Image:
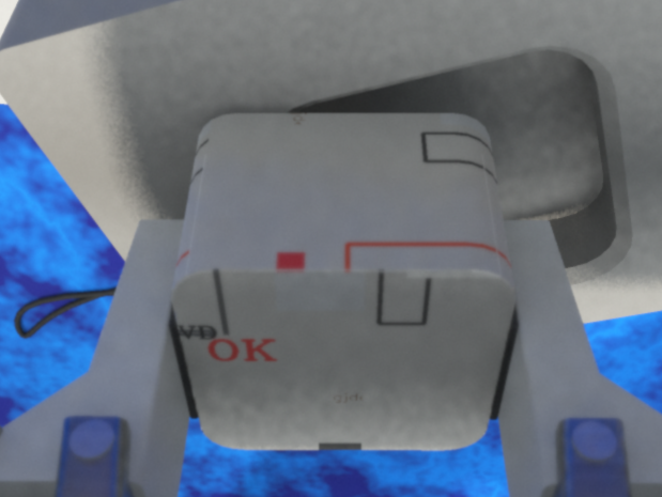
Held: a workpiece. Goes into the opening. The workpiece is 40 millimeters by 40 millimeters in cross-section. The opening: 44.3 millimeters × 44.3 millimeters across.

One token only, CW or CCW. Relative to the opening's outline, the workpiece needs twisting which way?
CCW
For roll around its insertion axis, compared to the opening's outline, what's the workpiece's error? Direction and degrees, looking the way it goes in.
Clockwise 17°
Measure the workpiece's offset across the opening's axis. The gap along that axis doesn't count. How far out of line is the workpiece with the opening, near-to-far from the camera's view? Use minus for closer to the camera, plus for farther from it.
+0.9 mm
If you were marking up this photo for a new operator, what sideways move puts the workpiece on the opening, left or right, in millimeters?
Right, 16.8 mm
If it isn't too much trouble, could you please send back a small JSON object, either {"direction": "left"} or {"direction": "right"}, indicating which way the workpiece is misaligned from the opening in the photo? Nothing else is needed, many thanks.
{"direction": "left"}
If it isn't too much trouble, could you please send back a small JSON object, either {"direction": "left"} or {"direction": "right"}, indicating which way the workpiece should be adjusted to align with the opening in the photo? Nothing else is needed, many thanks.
{"direction": "right"}
